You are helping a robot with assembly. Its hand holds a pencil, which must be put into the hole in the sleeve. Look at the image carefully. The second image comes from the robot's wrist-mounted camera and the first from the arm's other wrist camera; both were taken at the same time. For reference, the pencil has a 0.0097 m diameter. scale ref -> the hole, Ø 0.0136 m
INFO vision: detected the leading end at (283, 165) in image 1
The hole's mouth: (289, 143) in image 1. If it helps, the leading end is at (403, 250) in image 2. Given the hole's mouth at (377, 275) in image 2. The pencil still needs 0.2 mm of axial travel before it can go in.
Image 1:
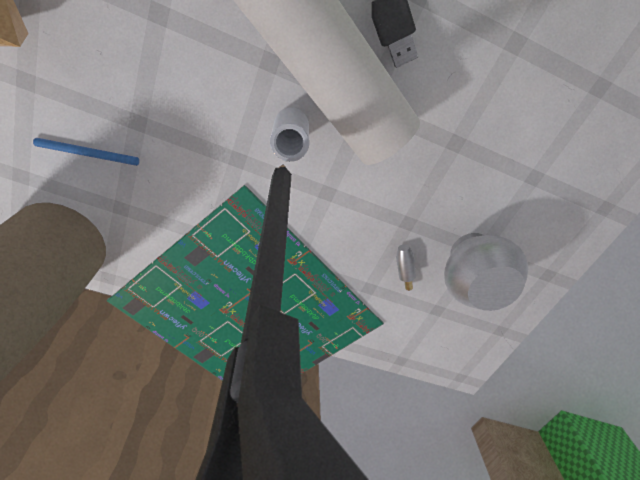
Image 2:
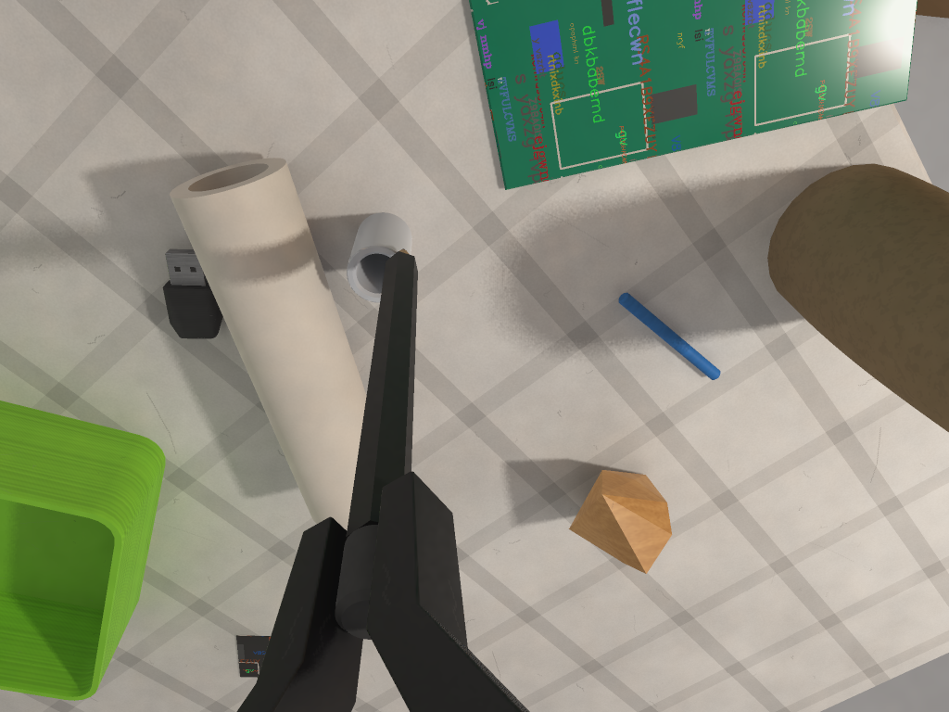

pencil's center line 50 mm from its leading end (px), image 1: (276, 211)
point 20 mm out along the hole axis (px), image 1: (288, 157)
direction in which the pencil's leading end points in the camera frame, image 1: [-0.03, -0.53, 0.85]
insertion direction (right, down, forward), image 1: [-0.03, -0.52, 0.86]
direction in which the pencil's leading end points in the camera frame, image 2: [-0.06, -0.49, 0.87]
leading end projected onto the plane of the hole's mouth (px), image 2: (403, 249)
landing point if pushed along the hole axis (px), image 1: (283, 164)
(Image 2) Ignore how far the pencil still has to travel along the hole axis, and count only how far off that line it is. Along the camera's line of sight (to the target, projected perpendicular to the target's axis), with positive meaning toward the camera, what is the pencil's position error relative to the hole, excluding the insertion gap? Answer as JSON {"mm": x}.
{"mm": 10}
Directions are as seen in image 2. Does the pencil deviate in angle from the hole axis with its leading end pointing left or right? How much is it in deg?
left, 1°
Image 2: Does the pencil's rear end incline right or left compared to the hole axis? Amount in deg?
right, 1°
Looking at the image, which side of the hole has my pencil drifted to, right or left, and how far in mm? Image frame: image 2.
Right, 7 mm
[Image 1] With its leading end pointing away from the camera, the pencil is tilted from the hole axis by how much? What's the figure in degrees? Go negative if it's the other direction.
-1
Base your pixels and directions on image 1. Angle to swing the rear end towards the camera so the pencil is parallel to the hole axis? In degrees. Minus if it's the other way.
1
